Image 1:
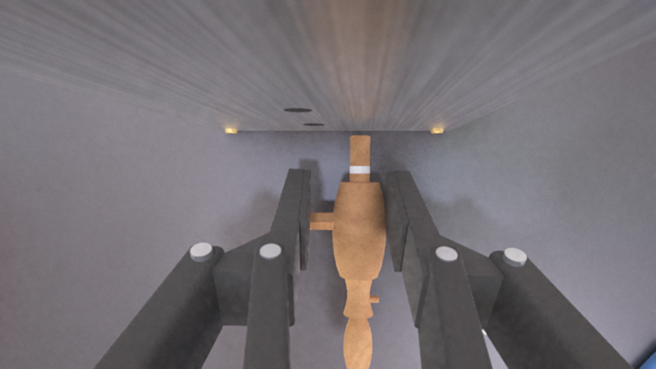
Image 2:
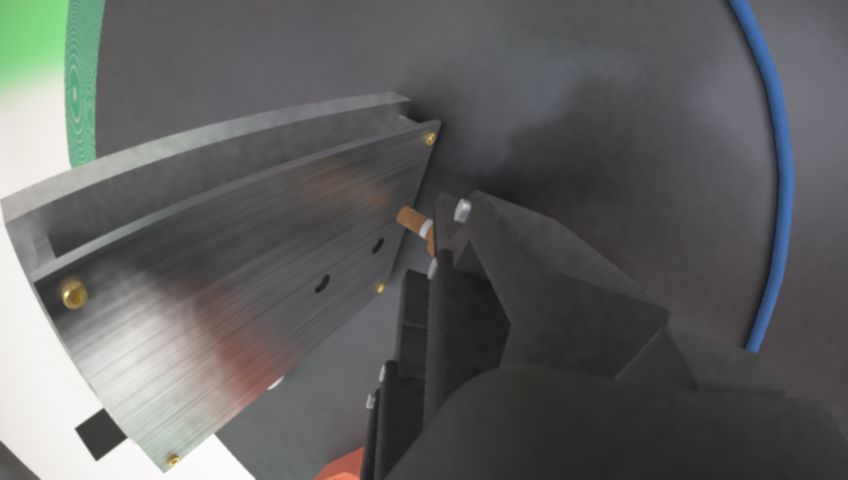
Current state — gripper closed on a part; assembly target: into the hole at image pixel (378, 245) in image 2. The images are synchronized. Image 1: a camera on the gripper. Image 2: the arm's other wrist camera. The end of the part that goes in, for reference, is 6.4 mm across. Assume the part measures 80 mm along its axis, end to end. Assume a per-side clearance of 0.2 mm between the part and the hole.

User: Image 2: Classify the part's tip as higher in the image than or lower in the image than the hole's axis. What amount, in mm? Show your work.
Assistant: Tip at (401, 213), hole at (378, 245)
Gap along the axis ≈ 3.2 mm
Pushed straight in, it lands at (394, 209)
Its miss has a component of 39.6 px up in the image
Scale that way ≈ 2.79 px/mm
Offset = 39.6 / 2.79 = 14.2 mm
Answer: 14.2 mm higher
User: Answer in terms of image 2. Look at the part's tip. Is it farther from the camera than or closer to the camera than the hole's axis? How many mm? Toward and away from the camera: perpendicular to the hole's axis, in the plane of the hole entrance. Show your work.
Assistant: Image 2: tip at (401, 213), hole at (378, 245)
Image 1: tip at (360, 136), hole at (313, 124)
Let g be the gap along the axis, d the offset away from image 2's camera, and s the offset downward in image 2
s ≈ -14.2 mm
In image 2 it looks 0.8 mm out along the axis: 0.93 g + 0.36 d + 0.02 s = 0.8
In image 1 it looks 15.0 mm across the axis (right is positive): -0.5 d - 0.87 s = 15.0
Solving: g = 3.2 mm, d = -5.3 mm
Answer: 5.3 mm closer
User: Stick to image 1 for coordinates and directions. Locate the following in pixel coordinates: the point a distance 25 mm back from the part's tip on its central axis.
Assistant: (359, 213)
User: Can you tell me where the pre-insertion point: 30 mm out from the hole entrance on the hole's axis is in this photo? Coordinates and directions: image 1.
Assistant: (313, 219)
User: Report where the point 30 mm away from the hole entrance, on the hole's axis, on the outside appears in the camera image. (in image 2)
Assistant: (446, 289)
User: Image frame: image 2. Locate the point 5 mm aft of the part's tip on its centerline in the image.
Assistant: (413, 220)
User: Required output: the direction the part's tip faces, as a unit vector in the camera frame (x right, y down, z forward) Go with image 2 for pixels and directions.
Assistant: [-0.82, -0.50, 0.27]
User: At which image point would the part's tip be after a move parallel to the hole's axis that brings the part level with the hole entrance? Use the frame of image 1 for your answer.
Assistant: (360, 126)
